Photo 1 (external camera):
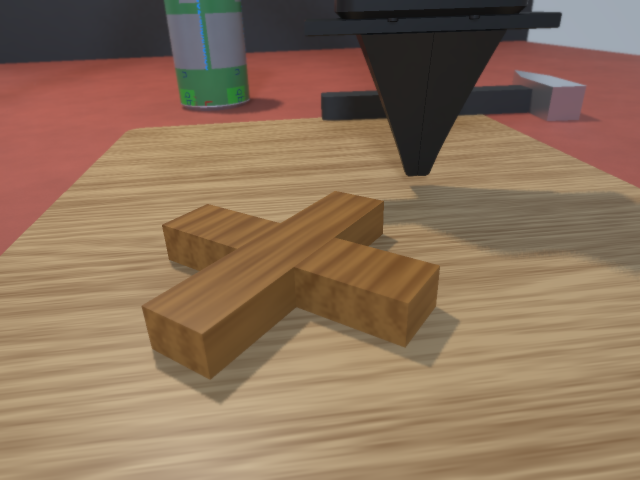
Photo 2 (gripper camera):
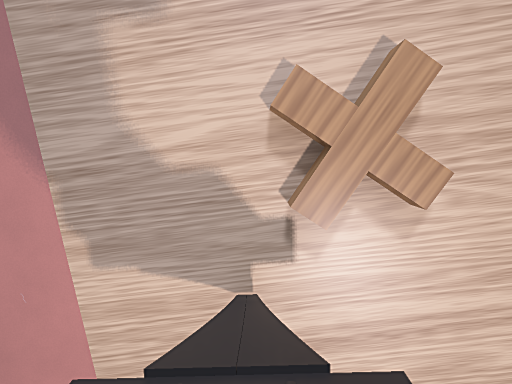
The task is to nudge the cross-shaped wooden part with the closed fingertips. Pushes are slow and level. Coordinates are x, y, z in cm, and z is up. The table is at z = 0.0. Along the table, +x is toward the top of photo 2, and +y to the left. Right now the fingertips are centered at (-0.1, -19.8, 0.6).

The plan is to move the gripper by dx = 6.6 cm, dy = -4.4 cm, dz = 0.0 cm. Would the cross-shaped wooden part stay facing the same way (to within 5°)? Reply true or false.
true
